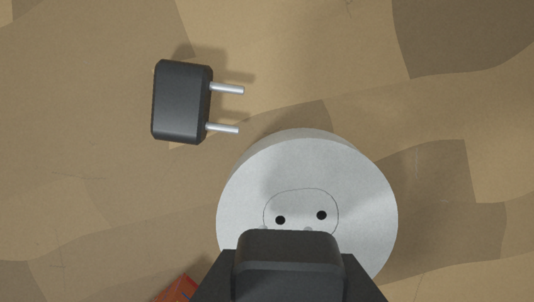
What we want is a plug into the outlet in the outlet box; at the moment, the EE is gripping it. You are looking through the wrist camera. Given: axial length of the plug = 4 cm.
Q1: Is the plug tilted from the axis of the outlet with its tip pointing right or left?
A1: Right
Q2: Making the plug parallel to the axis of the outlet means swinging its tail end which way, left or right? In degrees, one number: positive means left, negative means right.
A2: -2
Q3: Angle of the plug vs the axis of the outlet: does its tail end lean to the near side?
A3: No
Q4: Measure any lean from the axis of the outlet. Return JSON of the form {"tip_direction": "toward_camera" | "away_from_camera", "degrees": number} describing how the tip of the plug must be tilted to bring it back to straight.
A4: {"tip_direction": "away_from_camera", "degrees": 3}
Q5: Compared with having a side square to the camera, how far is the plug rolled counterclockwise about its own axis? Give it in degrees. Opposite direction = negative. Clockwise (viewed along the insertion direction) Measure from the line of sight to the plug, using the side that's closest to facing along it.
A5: -5
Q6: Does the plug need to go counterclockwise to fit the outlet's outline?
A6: Yes
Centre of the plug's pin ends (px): (285, 229)
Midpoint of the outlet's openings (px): (300, 217)
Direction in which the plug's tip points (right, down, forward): [0.03, -0.29, 0.96]
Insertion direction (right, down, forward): [0.01, -0.23, 0.97]
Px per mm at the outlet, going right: 2.2
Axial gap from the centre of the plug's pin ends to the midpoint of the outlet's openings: 11.6 mm
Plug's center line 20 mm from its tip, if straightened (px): (288, 254)
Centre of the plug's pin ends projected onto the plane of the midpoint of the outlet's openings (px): (284, 218)
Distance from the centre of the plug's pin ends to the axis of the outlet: 7.6 mm
